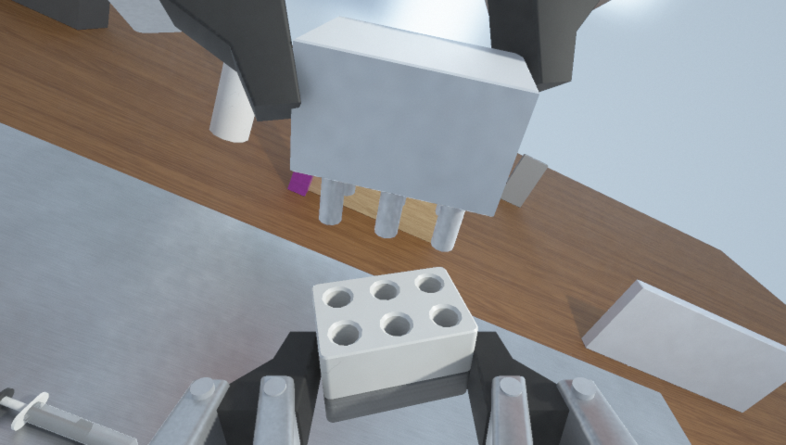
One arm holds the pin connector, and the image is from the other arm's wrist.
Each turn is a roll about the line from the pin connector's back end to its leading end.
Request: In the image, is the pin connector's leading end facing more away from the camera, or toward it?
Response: away
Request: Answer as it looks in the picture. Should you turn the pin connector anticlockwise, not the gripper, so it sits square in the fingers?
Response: yes
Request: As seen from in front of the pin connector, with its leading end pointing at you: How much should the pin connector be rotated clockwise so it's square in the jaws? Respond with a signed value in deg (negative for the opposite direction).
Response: 28
